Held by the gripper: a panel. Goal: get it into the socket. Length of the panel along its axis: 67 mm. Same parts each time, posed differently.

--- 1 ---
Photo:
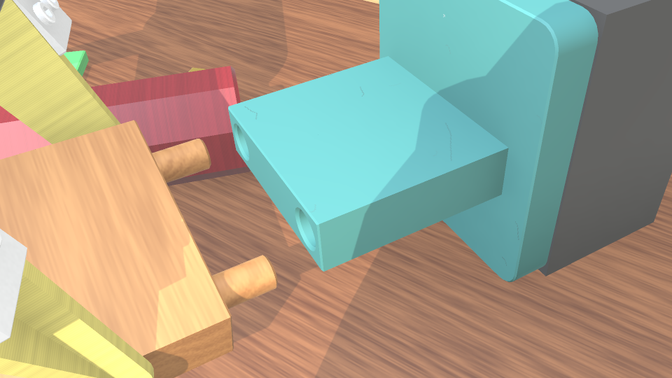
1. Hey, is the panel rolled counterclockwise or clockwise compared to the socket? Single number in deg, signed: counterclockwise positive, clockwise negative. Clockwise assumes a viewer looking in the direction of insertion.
-15.0

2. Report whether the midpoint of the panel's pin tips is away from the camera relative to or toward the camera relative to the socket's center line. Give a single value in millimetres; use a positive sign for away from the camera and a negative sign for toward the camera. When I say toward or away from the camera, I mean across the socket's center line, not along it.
3

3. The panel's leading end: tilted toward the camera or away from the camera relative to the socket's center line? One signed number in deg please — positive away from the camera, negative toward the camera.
2.4

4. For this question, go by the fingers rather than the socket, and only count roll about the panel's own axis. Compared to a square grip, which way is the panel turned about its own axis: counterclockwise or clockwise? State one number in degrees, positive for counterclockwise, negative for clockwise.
-14.3
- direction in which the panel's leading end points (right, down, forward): [0.87, -0.33, 0.37]

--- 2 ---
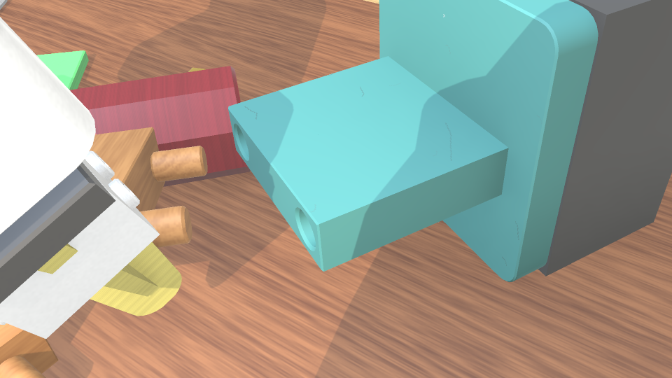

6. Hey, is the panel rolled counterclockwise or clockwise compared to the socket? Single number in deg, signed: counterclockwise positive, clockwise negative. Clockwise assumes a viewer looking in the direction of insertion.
16.6

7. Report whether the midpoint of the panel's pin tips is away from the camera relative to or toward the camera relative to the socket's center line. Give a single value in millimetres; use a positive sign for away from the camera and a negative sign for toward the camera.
6

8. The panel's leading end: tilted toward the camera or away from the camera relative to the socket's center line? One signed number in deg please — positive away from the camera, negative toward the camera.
-17.1

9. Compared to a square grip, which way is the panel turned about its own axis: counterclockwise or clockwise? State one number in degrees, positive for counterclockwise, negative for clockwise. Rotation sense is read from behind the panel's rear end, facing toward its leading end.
28.8
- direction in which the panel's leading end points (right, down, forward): [0.99, -0.14, 0.05]

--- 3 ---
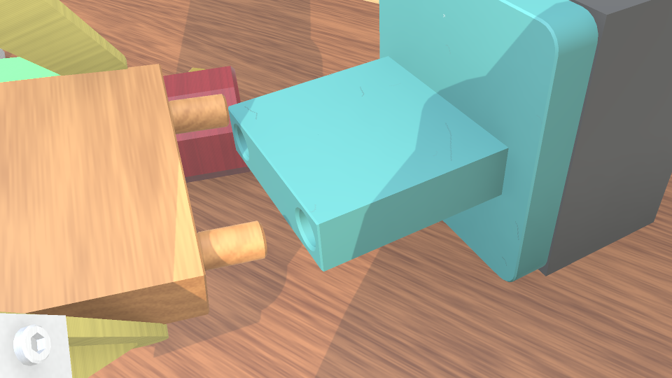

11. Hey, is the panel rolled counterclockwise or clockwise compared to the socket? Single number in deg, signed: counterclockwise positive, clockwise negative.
-15.5

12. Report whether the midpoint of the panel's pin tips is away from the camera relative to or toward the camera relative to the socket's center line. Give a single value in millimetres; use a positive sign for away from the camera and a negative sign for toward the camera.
-6

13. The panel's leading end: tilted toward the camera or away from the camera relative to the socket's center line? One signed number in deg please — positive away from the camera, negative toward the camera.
-4.0

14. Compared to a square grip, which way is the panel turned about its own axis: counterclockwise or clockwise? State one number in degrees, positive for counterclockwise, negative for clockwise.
17.9
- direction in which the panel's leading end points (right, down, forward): [0.95, -0.17, 0.27]

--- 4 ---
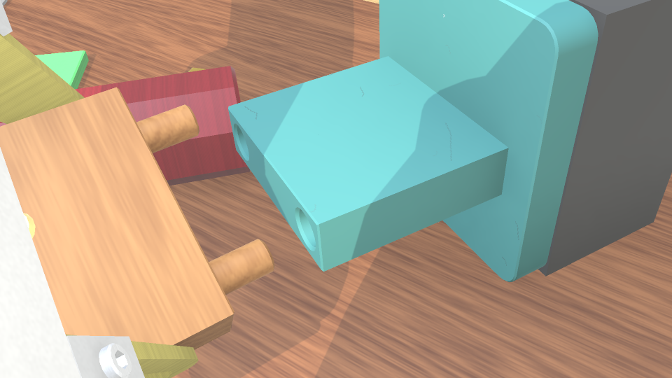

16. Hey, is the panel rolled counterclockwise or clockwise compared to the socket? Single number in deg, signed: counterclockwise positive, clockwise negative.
-28.6

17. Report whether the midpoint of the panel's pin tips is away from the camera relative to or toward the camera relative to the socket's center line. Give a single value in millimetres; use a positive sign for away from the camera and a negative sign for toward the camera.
-1

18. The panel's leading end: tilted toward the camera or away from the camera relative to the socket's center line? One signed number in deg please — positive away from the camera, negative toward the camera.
2.5

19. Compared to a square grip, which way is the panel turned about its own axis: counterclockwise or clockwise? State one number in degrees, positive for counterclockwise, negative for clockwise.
0.0
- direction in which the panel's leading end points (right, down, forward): [0.84, -0.39, 0.37]

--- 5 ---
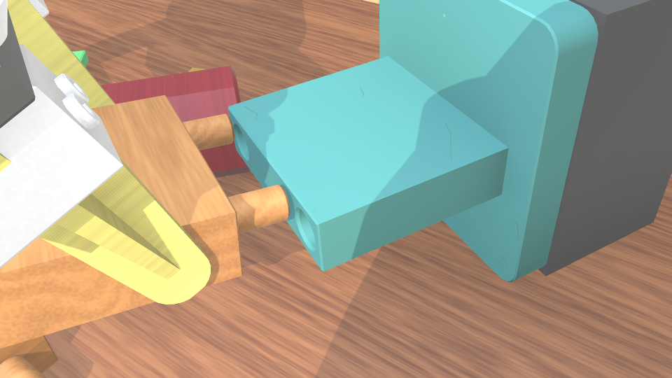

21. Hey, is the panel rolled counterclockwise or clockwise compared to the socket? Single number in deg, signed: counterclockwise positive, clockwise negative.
4.3

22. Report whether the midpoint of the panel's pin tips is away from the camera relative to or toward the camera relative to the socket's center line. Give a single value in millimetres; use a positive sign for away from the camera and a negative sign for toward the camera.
4

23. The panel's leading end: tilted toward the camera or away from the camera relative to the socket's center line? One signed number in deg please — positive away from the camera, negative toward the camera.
2.1

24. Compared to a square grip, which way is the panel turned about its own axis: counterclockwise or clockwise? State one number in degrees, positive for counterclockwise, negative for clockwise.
-0.2
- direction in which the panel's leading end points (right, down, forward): [0.90, -0.23, 0.37]

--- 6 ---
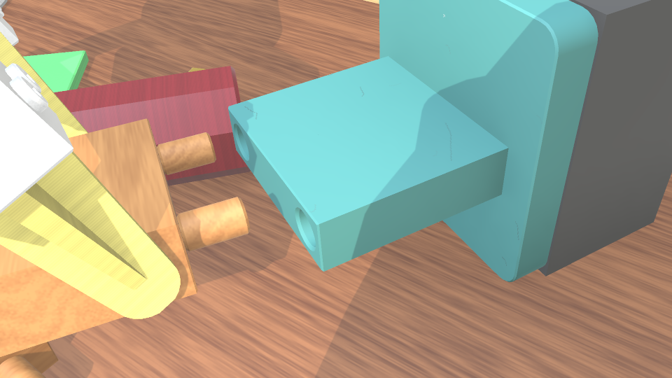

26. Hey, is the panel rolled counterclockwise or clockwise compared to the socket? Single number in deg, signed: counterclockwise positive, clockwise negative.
11.1

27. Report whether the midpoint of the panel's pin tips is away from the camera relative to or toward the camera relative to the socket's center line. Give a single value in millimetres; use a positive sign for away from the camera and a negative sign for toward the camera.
0

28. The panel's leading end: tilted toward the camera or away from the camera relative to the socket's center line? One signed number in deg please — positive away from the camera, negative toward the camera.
-5.4

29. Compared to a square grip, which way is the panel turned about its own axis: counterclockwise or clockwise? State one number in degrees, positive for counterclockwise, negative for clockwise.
-0.1
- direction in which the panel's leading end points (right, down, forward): [0.93, -0.28, 0.25]

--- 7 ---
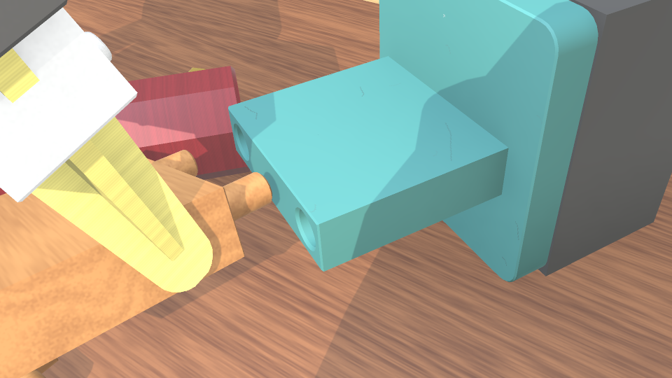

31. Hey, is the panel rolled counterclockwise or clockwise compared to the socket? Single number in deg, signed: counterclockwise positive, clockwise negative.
19.3

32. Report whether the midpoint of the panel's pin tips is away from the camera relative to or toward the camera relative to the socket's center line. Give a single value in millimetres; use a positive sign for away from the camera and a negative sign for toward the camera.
13

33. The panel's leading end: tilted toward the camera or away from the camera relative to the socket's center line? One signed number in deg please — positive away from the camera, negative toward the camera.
12.1

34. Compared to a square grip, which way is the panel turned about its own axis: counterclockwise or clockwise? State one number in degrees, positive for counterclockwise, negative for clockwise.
0.0
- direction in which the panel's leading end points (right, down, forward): [0.76, -0.39, 0.52]

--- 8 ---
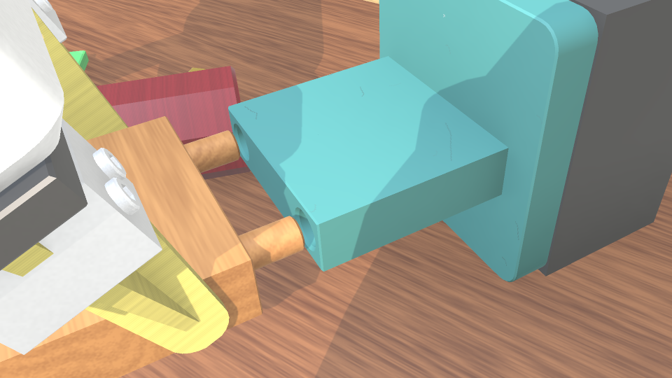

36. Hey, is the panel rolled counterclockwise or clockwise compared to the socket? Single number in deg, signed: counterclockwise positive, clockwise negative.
0.0

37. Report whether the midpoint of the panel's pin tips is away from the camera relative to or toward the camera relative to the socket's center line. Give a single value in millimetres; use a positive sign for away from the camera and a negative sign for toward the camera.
0

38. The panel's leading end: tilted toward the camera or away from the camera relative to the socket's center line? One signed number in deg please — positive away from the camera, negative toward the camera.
0.0

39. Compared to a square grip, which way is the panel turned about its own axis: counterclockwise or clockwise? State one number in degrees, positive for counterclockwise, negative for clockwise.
0.0
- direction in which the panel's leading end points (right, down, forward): [0.88, -0.34, 0.34]
